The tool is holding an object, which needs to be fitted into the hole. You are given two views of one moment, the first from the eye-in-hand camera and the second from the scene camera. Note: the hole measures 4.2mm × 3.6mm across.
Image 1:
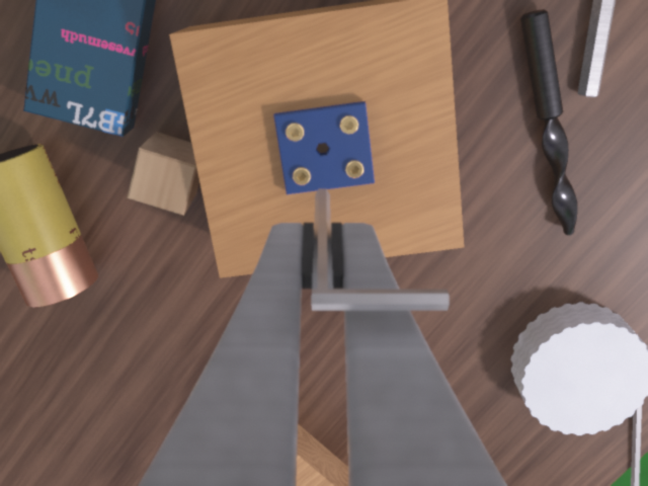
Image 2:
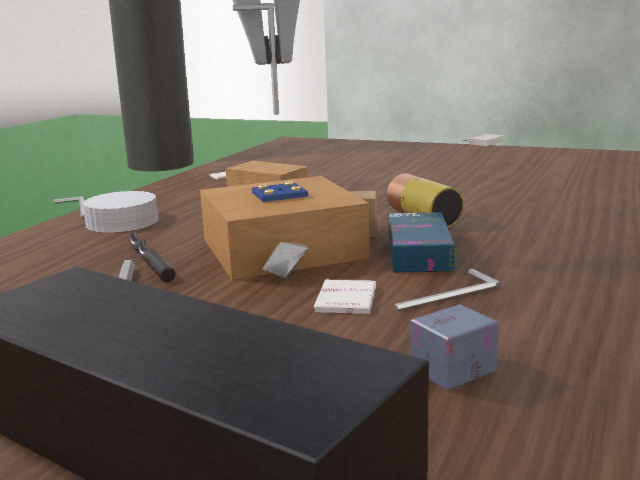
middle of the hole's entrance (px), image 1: [322, 149]
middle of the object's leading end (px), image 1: [322, 194]
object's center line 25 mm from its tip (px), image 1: [322, 230]
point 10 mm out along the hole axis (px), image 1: [322, 157]
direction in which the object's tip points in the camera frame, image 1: [0.00, -0.36, 0.93]
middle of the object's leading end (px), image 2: [276, 114]
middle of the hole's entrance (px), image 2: [280, 189]
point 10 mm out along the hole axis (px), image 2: [279, 171]
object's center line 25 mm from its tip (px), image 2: [273, 68]
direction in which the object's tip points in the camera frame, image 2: [0.04, 0.95, 0.31]
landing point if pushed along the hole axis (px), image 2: [280, 188]
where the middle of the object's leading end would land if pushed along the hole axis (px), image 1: [322, 151]
